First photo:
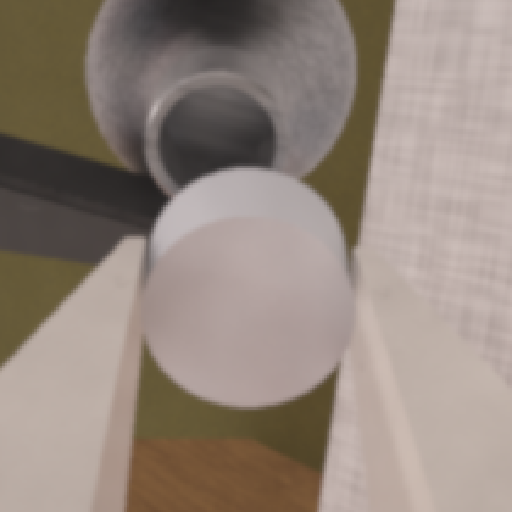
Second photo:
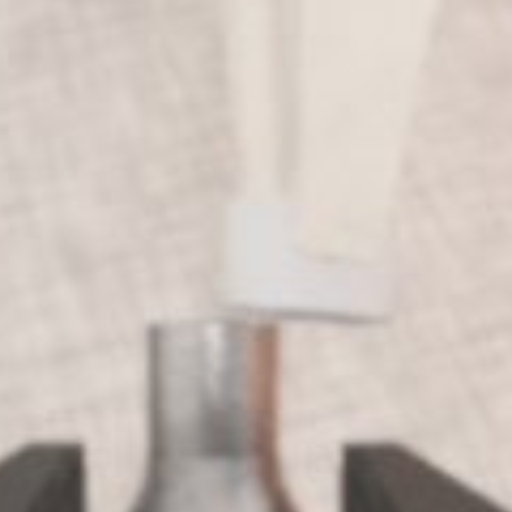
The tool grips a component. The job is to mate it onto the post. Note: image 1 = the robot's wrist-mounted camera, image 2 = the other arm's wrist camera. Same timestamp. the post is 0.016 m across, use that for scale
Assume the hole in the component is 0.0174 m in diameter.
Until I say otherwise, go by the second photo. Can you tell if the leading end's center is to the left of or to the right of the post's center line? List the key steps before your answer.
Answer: Leading end at [307, 316], post at [213, 322]
Gap along the axis ≈ 0.9 mm
Pushed straight on, it lands at [307, 324]
Its miss has a component of 94.1 px to the right
Scale that way ≈ 8.17 px/mm
Offset = 94.1 / 8.17 = 11.5 mm
Final answer: right
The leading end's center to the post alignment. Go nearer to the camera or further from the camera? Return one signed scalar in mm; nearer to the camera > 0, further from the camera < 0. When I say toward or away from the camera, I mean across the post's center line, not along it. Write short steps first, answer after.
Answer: The second photo: leading end at [307, 316], post at [213, 322]
The first photo: leading end at [247, 258], post at [217, 143]
Let g be the gap along the axis, d the offset away from the second photo's camera, and s the offset to the right in the second photo
s ≈ 11.5 mm
In the second photo it looks 0.7 mm out along the axis: 1.0 g - 0.03 d = 0.7
In the first photo it looks 4.0 mm across the axis (right is positive): 0.97 d - 0.25 s = 4.0
Solving: g = 0.9 mm, d = 7.1 mm
Final answer: 7.1
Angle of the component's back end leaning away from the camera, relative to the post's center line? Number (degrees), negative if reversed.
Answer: 1
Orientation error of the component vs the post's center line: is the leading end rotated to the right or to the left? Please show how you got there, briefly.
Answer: Leading end at [307, 316]
10 mm back along its center line: [313, 238]
If it were straight, that would be at [307, 237]
The difference has a component of 6.0 px to the right
At about 7.93 px/mm, that's 6.0 / 7.93 = 0.8 mm
Its back end leans asin(0.8 / 10) = 5° that way, so its leading end points to the left
Final answer: left
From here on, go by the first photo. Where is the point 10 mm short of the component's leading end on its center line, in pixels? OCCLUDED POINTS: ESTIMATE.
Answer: [248, 299]
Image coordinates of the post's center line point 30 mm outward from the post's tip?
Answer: [212, 234]
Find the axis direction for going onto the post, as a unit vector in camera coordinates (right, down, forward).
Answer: [-0.11, -0.35, 0.93]
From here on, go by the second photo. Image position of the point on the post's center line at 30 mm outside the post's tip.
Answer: [213, 77]
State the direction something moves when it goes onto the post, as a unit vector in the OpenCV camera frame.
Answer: [0.00, 1.00, -0.01]
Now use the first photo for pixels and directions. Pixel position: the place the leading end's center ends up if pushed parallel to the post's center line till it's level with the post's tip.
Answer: [247, 256]
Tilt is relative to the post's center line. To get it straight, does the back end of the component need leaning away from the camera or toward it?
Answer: Toward the camera
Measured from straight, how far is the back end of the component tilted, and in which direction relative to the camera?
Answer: 4°, away from the camera
